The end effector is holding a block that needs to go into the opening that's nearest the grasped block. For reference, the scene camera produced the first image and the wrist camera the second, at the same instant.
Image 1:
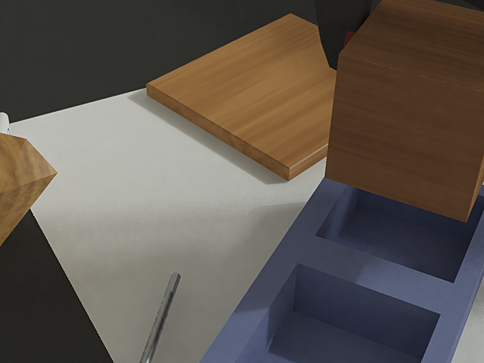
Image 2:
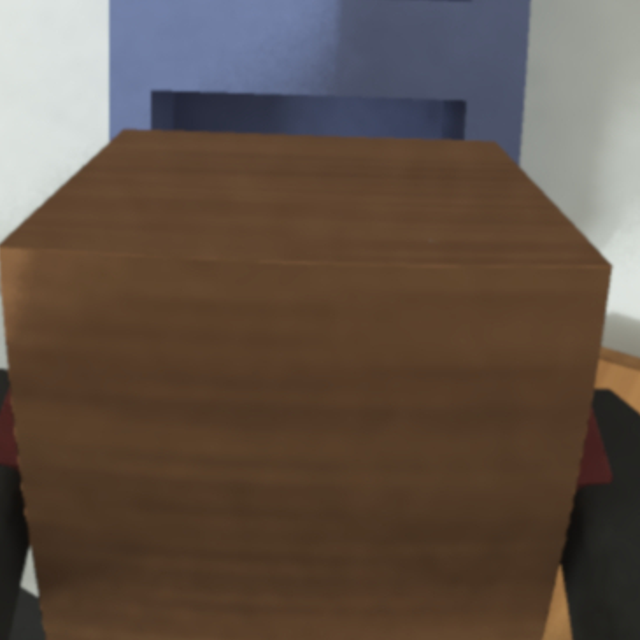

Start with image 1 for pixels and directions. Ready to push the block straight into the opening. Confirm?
Yes. It's lined up and straight, so push it straight in.
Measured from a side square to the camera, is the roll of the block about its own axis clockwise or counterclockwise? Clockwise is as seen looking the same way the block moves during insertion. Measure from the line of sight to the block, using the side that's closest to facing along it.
Clockwise
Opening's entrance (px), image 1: (404, 216)
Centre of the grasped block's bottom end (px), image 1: (414, 160)
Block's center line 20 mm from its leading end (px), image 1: (424, 113)
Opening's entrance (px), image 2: (303, 247)
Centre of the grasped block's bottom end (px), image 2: (303, 309)
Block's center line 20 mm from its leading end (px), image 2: (301, 374)
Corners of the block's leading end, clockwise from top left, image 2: (123, 128), (494, 140), (462, 460), (134, 449)
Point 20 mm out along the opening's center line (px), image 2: (301, 291)
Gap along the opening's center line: 26.3 mm
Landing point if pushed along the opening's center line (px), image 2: (305, 248)
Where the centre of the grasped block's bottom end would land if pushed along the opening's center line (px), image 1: (403, 215)
